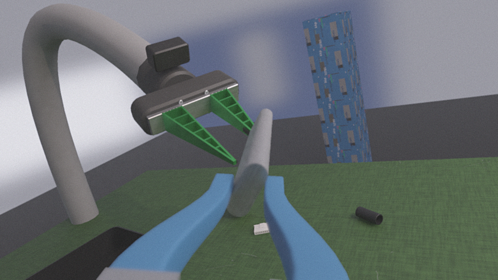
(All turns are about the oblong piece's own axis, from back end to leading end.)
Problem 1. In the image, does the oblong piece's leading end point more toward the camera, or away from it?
Away
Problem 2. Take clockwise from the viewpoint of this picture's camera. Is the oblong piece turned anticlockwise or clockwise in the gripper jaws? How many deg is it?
Clockwise, 25 degrees
